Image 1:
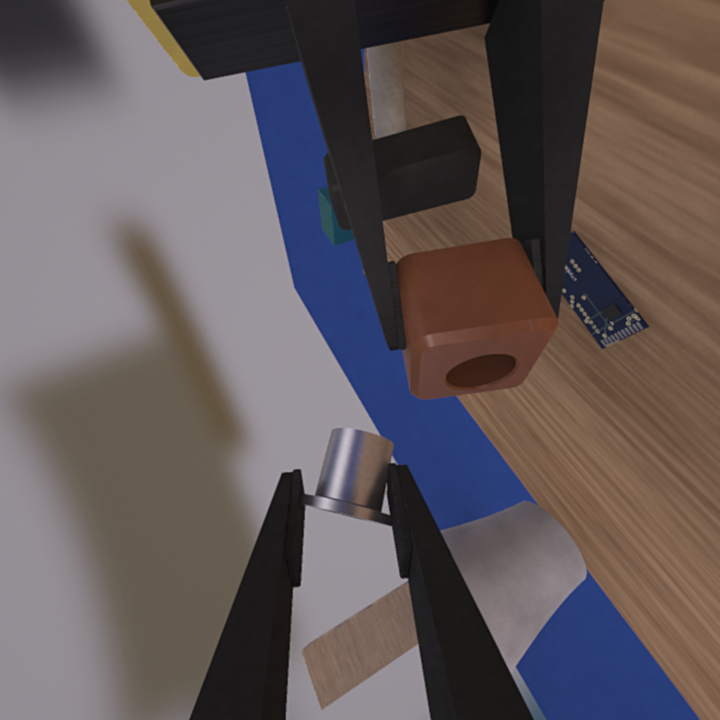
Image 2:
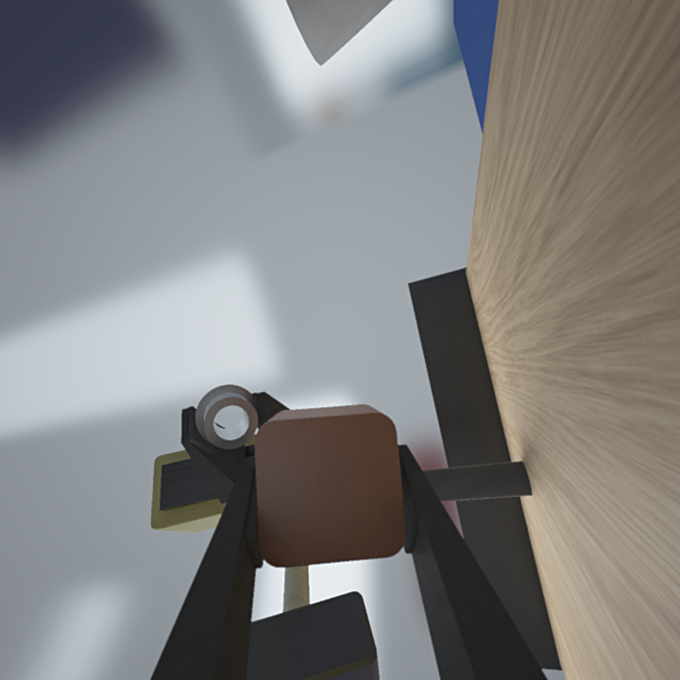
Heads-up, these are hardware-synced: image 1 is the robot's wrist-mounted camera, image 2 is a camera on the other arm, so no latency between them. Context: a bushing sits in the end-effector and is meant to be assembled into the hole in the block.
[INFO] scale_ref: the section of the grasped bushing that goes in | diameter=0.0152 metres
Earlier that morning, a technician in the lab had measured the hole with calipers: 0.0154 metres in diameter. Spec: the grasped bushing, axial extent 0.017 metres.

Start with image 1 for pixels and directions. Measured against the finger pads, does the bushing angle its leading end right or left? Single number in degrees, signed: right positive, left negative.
17

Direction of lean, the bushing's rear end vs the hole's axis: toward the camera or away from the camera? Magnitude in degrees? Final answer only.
2° away

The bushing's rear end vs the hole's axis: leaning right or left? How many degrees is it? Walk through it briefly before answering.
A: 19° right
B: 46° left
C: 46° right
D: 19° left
Leading end at (362, 438)
10 mm back along its center line: (352, 481)
If it were straight, that would be at (366, 481)
The difference has a component of 14.3 px left
At about 4.35 px/mm, that's 14.3 / 4.35 = 3.3 mm
Its rear end leans asin(3.3 / 10) = 19° that way, so its leading end points right
Final answer: D

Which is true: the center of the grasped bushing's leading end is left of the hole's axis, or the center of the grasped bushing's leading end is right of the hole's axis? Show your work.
Leading end at (362, 438), hole at (481, 373)
Gap along the axis ≈ 8.4 mm
Pushed straight in, it lands at (359, 406)
Its miss has a component of 125.7 px left
Scale that way ≈ 4.26 px/mm
Offset = 125.7 / 4.26 = 29.5 mm
Final answer: left

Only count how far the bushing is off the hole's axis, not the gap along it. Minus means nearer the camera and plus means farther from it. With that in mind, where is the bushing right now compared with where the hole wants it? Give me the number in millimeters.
+5.5 mm

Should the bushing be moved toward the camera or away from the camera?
toward the camera

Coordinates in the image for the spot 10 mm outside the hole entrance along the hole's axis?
(494, 414)

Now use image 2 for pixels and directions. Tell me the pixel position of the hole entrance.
(332, 450)

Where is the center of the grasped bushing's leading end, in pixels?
(231, 422)

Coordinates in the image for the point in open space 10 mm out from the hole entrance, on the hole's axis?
(331, 443)

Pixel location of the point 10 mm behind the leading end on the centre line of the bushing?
(229, 417)

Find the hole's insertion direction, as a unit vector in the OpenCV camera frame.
[0.04, -0.10, -0.99]

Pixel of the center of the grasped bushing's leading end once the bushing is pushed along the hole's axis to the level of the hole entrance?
(223, 426)

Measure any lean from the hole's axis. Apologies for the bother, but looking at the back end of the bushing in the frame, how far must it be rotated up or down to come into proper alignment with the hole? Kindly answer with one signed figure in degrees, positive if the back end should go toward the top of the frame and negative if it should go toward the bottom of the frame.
-2°

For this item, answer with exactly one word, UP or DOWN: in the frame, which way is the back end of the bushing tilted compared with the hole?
UP

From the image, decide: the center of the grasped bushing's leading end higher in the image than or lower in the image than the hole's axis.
higher

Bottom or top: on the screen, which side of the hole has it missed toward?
top

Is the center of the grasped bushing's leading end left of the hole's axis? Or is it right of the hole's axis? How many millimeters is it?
29.3 mm left
